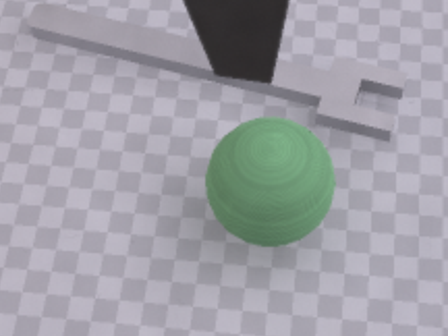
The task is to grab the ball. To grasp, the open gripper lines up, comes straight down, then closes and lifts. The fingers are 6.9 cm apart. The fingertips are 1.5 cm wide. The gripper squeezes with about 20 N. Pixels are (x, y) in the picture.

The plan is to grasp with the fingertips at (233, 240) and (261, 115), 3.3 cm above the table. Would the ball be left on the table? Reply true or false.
false
